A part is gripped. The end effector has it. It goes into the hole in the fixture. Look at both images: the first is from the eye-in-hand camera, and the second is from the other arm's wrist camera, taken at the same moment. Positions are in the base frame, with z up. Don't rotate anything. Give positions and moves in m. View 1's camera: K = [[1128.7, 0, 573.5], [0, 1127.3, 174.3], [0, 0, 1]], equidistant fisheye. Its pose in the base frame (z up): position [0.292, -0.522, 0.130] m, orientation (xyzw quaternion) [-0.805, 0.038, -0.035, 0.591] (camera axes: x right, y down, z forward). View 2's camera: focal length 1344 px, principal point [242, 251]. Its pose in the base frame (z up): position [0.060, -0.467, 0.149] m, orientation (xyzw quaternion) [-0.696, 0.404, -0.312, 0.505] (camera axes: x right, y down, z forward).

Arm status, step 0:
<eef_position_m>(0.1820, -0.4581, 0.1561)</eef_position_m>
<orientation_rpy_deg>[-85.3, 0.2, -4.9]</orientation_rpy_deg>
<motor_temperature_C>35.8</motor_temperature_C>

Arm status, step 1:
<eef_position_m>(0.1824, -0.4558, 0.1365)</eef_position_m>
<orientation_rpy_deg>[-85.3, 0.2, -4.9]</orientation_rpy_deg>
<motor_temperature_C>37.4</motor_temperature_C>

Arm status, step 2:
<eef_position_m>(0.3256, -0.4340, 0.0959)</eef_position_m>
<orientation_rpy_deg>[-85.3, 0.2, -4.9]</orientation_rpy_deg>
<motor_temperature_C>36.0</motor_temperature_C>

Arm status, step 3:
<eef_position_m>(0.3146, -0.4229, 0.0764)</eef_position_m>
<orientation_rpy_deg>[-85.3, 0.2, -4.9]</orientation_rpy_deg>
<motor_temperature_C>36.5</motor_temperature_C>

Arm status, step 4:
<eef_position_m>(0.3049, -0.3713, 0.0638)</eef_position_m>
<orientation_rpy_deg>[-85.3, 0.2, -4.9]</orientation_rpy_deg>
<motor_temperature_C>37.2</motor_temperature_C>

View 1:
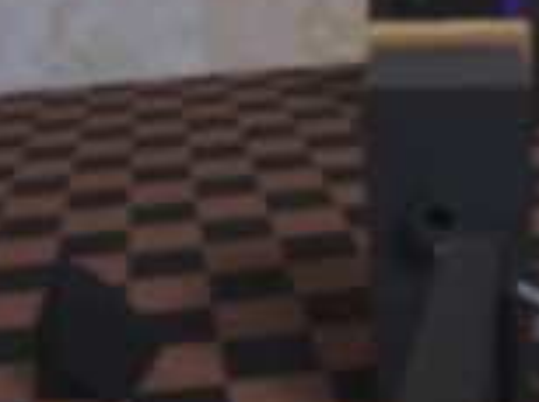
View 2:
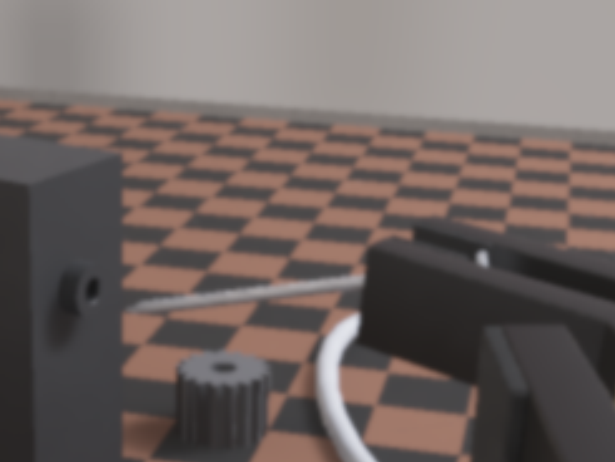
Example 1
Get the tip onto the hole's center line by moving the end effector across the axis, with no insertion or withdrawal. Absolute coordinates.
(0.3050, -0.3713, 0.0667)
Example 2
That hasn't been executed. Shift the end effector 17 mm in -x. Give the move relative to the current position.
(-0.0170, 0.0000, 0.0000)
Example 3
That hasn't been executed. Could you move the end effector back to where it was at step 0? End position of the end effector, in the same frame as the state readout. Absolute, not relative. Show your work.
Now at (0.3049, -0.3713, 0.0638)
Move by (-0.1229, -0.0868, 0.0923)
x: 0.3049 - 0.1229 = 0.1820
y: -0.3713 - 0.0868 = -0.4581
z: 0.0638 + 0.0923 = 0.1561
Answer: (0.1820, -0.4581, 0.1561)
